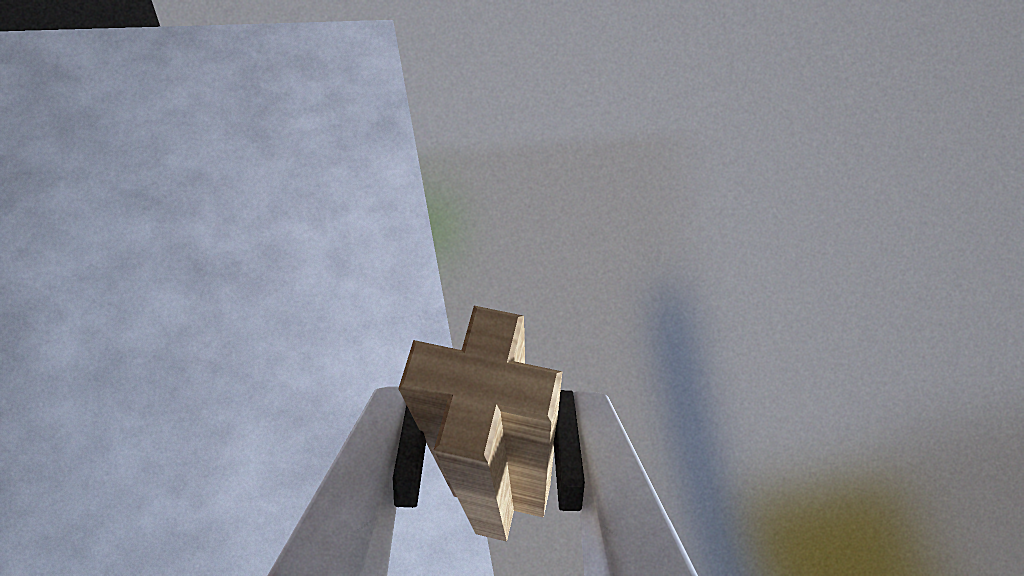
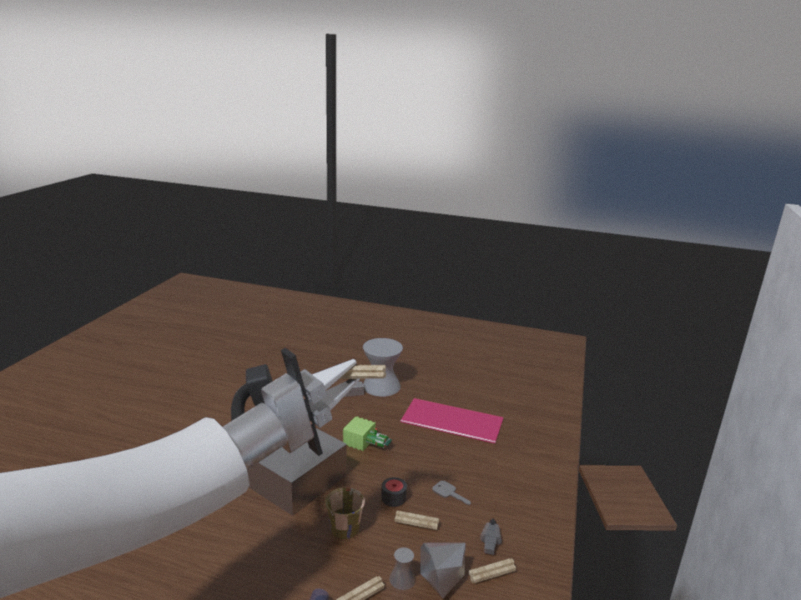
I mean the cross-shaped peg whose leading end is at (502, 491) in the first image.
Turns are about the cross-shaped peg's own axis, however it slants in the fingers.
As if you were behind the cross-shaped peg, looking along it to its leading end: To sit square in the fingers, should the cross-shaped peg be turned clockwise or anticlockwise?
Anticlockwise
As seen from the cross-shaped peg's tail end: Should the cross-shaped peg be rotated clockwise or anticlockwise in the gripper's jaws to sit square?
Anticlockwise
